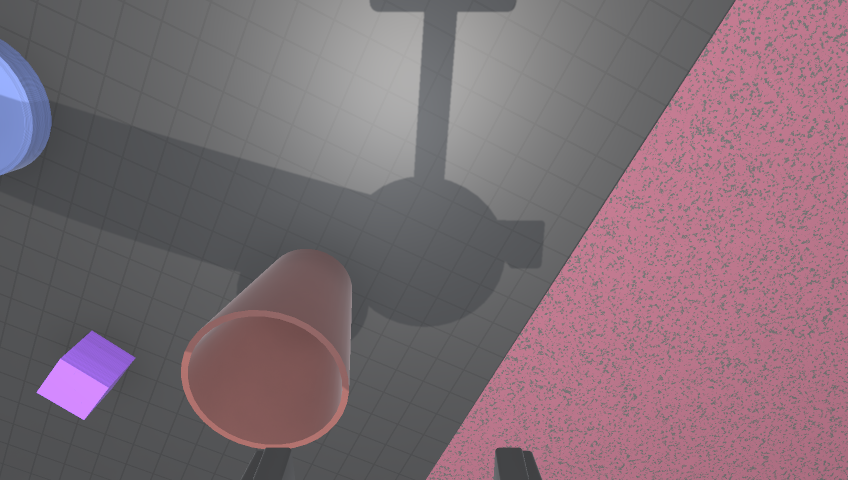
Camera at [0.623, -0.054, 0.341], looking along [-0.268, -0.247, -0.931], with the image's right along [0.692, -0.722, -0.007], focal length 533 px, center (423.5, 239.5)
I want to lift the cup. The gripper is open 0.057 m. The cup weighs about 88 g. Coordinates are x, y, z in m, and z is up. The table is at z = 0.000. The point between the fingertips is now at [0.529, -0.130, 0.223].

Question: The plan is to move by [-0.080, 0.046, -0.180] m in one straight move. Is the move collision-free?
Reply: No.

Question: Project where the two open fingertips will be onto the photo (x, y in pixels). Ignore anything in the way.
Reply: [223, 283] and [315, 283]

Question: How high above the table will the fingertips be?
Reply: 0.042 m
